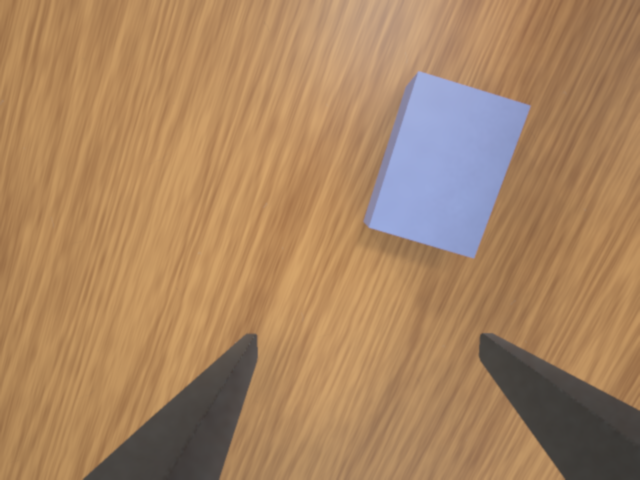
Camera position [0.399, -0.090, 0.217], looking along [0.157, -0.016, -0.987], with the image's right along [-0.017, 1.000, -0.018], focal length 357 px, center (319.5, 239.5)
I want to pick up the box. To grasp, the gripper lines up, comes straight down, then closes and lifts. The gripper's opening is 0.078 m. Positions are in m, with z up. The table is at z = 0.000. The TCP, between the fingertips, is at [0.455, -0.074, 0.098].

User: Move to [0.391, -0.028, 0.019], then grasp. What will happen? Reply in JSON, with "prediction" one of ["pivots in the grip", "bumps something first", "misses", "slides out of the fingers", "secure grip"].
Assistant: {"prediction": "secure grip"}
